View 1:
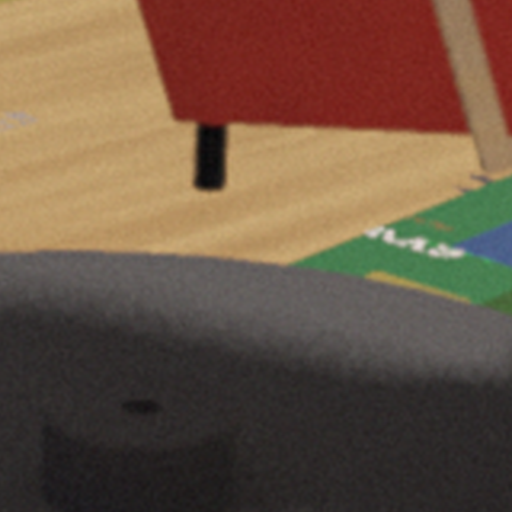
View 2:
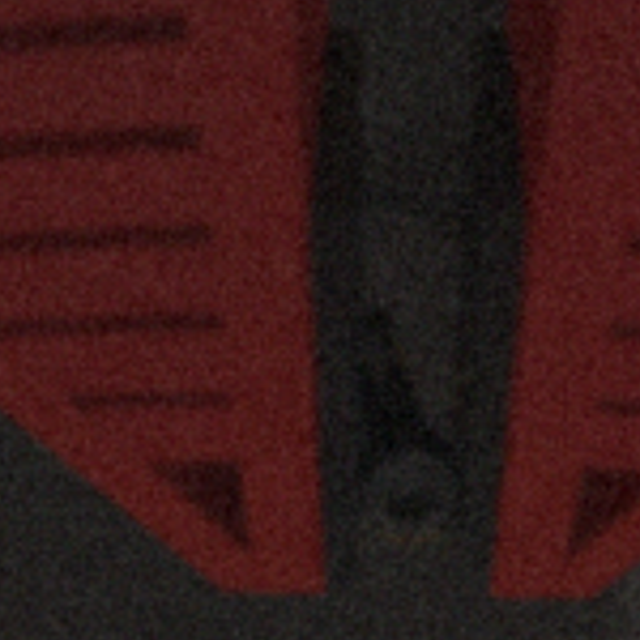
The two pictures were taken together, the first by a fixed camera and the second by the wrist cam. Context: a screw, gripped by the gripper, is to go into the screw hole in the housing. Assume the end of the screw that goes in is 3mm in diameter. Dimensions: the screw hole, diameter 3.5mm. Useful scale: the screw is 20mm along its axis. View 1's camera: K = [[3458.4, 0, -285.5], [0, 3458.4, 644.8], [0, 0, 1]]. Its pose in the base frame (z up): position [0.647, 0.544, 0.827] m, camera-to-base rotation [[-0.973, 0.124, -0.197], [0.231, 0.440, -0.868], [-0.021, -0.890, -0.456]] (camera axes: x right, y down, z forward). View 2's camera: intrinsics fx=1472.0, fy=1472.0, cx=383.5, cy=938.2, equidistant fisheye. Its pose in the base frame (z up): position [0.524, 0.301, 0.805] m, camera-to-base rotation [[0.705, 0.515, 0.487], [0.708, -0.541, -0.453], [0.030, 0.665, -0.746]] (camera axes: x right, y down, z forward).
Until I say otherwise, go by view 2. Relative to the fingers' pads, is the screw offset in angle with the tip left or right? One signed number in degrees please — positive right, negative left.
-5
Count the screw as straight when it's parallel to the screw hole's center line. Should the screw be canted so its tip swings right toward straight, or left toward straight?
Right
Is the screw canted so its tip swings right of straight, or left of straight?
Left
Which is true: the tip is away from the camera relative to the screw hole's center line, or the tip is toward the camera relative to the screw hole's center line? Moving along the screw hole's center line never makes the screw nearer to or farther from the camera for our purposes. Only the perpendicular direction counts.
Toward
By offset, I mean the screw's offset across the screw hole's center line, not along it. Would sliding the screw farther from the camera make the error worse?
No
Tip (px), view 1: (209, 186)
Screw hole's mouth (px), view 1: (141, 407)
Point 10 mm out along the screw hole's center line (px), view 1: (145, 300)
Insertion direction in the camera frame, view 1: [0.02, 0.89, 0.46]
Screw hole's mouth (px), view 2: (368, 328)
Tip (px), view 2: (374, 352)
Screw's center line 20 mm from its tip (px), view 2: (411, 494)
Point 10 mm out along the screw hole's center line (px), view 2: (371, 376)
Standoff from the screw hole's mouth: 21.3 mm
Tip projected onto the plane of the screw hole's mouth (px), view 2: (366, 253)
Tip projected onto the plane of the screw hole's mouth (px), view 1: (198, 418)
